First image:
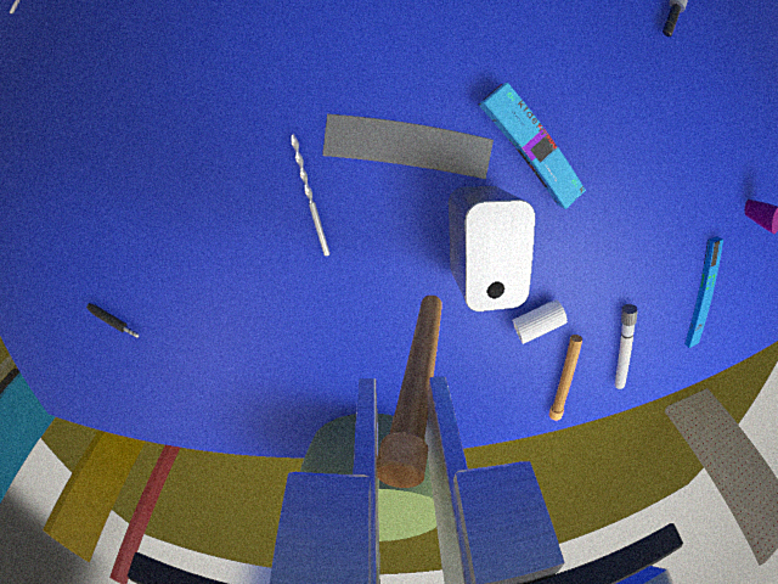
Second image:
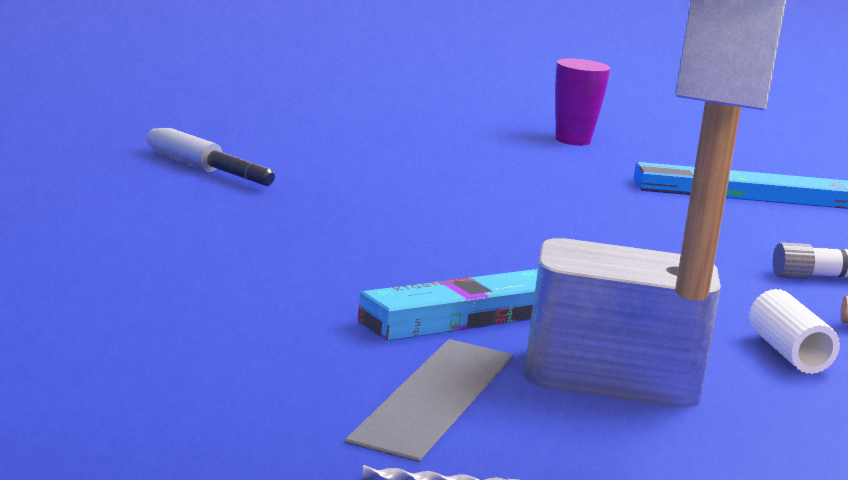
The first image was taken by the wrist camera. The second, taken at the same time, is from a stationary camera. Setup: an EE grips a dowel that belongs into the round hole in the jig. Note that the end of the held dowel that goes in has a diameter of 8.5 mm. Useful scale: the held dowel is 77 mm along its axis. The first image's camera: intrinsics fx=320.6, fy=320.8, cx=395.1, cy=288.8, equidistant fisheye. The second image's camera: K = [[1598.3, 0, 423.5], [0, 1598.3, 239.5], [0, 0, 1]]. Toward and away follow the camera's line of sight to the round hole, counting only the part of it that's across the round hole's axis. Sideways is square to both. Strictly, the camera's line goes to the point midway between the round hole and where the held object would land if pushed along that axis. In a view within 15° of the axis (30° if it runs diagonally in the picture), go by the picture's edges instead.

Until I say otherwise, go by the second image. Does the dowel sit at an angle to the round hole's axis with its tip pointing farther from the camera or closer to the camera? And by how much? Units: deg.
farther, 13°
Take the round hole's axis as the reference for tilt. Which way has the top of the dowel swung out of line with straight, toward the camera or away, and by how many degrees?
Toward the camera, 13°
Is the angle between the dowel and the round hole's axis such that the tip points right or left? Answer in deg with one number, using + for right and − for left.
0
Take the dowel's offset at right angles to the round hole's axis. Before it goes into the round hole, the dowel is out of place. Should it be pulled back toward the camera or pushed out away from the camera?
Pushed out
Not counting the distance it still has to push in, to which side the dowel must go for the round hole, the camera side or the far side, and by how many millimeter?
To the far side, 28.5 mm.
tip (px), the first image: (431, 304)
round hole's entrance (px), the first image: (495, 290)
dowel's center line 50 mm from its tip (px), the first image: (415, 392)
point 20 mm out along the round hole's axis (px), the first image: (512, 314)
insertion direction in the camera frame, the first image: [-0.04, -0.46, 0.89]
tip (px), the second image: (692, 291)
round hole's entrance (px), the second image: (682, 271)
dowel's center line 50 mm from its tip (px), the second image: (721, 112)
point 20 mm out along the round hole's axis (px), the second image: (693, 201)
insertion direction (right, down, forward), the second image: [-0.11, 0.94, 0.31]
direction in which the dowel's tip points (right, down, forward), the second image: [-0.05, 0.86, 0.51]
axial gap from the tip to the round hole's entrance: 4.7 mm
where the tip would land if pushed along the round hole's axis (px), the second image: (689, 308)
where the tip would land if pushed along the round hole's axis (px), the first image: (429, 298)
